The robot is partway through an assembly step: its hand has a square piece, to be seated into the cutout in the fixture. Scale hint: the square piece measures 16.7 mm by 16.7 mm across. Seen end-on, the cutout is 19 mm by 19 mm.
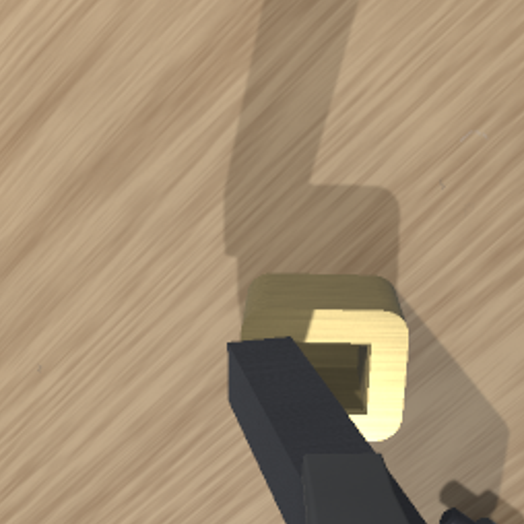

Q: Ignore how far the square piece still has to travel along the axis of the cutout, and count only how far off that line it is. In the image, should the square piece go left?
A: No

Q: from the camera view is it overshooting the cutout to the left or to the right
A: to the left

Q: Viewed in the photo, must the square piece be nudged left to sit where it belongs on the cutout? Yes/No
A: No

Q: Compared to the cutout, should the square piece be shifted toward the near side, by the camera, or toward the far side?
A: Toward the far side, 3.9 mm.

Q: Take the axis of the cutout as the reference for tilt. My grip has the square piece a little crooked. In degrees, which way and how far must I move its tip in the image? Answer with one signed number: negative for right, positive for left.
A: -16°

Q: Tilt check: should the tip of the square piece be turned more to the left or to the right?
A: right
